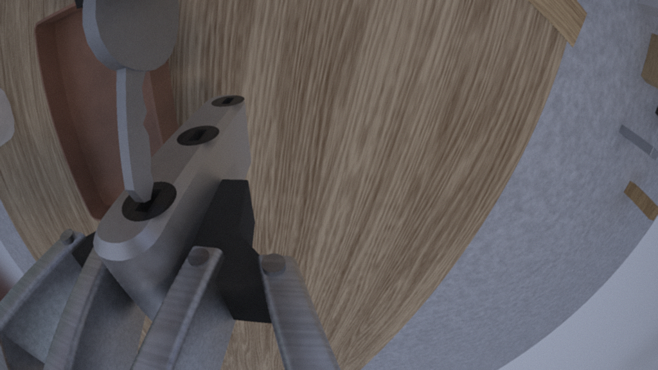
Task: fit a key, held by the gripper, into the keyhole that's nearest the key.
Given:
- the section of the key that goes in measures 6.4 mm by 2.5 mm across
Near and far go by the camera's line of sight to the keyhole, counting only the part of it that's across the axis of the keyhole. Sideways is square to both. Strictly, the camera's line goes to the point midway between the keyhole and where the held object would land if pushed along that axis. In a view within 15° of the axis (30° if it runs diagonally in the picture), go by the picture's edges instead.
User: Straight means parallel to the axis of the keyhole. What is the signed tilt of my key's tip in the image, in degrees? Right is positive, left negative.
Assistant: -13°
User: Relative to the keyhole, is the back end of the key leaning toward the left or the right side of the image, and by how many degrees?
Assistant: Toward the right side, 13 degrees
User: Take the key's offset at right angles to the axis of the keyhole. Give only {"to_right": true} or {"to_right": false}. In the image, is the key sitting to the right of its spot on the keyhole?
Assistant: {"to_right": false}
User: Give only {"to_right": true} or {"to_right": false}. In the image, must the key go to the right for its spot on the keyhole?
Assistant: {"to_right": true}
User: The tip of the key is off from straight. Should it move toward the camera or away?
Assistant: away
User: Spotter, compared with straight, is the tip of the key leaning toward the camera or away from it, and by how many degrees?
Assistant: Toward the camera, 17°
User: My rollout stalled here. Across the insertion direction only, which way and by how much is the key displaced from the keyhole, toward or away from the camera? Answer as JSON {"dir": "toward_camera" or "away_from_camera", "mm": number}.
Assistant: {"dir": "toward_camera", "mm": 1.2}
